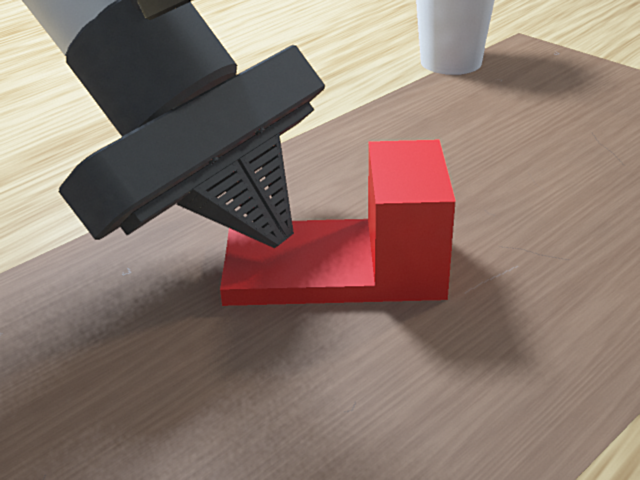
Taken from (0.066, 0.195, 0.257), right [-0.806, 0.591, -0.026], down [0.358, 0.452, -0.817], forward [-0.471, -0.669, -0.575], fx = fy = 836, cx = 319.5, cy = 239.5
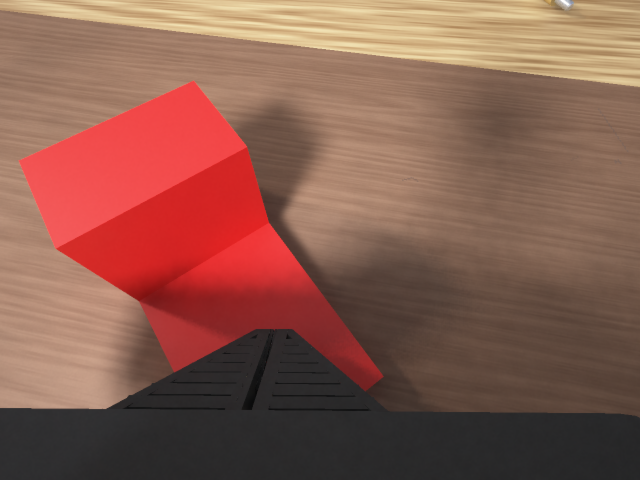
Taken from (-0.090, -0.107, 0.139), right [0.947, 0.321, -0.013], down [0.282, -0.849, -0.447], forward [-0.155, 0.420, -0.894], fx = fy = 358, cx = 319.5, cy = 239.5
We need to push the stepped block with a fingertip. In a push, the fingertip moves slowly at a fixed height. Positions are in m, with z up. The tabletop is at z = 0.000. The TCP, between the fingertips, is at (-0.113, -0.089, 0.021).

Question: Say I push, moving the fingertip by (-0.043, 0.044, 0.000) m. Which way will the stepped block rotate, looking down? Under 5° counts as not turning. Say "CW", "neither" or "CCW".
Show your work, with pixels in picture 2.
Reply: The push goes from (274, 334) to (215, 193).
In picture 2, it goes mostly up.
The center of mass is at (194, 241).
The push's line passes right of the center of mass.
Pushing up, right of the center of mass, turns it counterclockwise.
Answer: CCW
